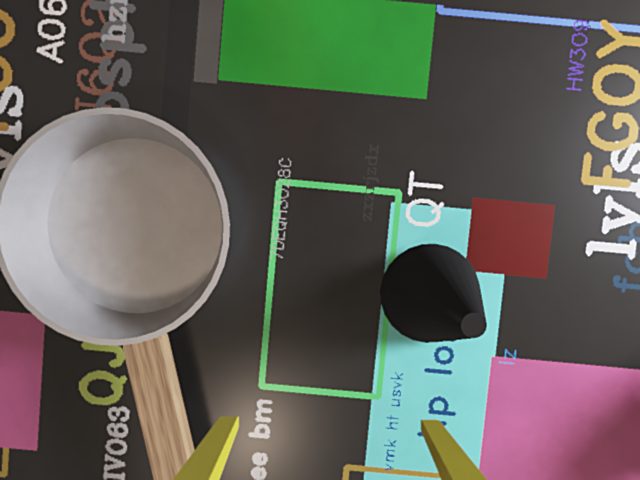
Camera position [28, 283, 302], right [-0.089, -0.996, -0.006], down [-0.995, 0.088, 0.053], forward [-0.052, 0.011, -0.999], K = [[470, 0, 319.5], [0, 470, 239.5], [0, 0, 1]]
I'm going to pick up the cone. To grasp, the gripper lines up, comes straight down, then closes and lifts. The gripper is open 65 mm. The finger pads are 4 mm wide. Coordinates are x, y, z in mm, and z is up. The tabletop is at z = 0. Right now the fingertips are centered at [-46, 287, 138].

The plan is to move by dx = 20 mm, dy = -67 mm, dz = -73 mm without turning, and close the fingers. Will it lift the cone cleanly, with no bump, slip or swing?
Yes.
